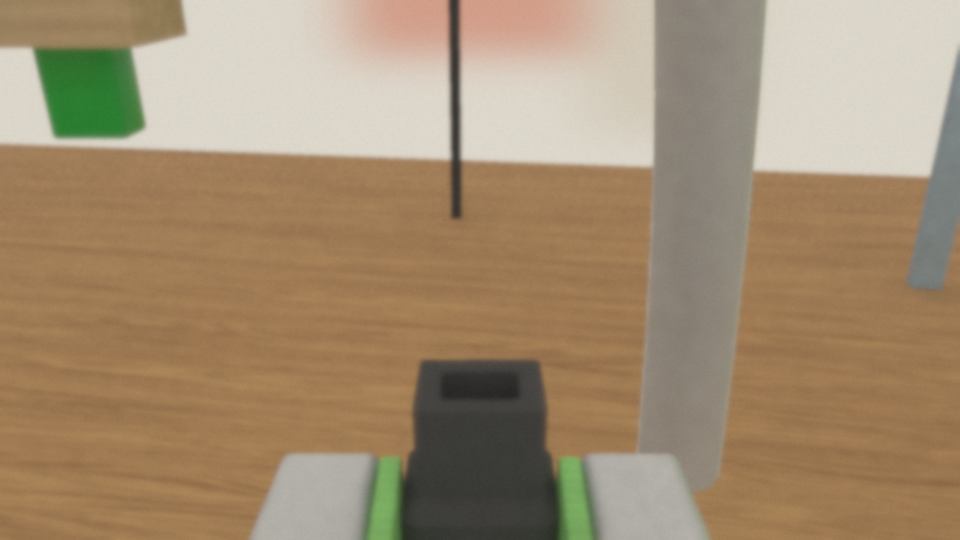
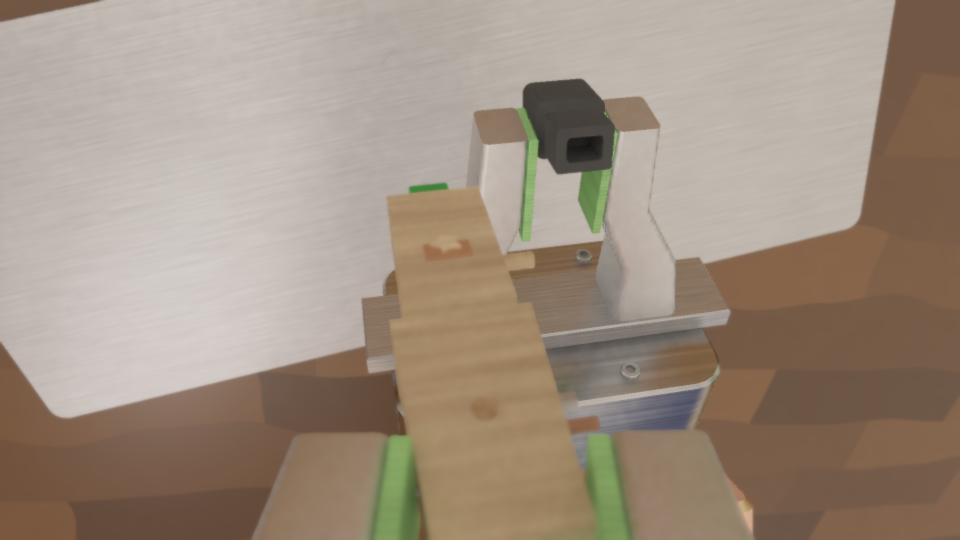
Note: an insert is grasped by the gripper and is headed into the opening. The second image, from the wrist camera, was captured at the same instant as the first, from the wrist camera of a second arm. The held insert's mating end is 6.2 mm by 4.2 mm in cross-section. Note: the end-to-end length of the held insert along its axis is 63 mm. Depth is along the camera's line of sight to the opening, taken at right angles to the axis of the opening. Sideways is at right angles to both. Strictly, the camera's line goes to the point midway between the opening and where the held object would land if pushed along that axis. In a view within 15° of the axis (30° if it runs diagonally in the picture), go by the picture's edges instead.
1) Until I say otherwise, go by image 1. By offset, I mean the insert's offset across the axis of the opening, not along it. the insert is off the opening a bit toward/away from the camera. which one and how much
away, 13.3 mm
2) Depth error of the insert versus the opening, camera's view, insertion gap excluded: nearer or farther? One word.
farther
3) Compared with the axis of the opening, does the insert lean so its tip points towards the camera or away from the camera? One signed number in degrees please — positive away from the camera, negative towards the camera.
3
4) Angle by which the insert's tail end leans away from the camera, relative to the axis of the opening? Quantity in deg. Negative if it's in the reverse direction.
-3
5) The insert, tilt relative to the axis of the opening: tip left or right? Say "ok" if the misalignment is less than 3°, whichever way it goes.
ok
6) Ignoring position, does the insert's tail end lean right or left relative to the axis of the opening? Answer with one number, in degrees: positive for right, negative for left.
-1
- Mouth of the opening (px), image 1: (480, 383)
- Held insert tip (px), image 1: (101, 133)
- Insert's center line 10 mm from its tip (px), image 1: (75, 9)
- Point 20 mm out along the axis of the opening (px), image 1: (480, 161)
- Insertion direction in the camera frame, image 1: [0.00, 0.94, 0.35]
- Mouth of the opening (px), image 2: (585, 149)
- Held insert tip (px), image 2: (428, 195)
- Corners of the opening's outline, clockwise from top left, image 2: (567, 139), (603, 135), (601, 160), (566, 163)
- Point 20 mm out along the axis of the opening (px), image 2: (620, 197)
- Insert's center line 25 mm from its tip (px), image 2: (451, 292)
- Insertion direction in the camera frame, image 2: [-0.18, -0.54, 0.82]
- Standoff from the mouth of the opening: 21.4 mm
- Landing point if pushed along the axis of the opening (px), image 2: (414, 141)
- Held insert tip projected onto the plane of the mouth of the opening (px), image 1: (142, 358)
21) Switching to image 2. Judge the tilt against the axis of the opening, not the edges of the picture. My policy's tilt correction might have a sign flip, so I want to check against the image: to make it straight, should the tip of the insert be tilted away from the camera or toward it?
The tip should be tilted away from the camera.
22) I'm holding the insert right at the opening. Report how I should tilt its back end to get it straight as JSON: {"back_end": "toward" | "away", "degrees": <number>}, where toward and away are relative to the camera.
{"back_end": "toward", "degrees": 3}
